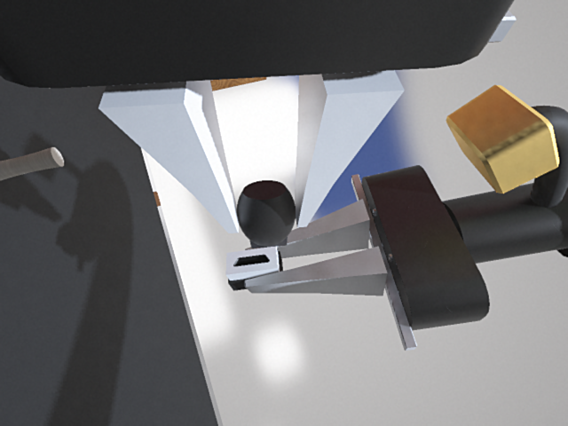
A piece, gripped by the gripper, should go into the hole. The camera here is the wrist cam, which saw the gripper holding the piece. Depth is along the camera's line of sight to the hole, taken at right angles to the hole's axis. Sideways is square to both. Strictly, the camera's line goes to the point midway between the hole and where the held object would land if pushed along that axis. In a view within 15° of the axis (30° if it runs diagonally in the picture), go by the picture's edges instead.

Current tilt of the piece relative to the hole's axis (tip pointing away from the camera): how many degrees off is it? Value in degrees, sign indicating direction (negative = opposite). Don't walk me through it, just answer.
7.2
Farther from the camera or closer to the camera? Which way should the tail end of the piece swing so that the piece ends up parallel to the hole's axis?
Farther
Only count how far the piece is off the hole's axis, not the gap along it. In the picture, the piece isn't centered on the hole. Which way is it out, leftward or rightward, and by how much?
Rightward, 15 mm
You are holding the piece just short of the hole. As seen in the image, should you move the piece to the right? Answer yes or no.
No
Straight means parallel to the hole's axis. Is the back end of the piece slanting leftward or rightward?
It slants rightward.
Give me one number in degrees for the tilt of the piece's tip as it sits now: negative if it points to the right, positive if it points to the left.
+4.7°
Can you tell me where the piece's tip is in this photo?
(269, 243)
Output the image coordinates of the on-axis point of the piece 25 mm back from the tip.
(267, 226)
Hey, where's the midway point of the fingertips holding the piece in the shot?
(267, 219)
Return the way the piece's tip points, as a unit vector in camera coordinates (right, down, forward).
[-0.01, 0.51, 0.86]
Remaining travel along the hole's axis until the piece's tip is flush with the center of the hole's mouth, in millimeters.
12 mm
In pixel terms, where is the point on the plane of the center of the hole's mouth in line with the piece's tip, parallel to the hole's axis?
(271, 252)
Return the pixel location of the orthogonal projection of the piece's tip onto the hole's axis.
(247, 252)
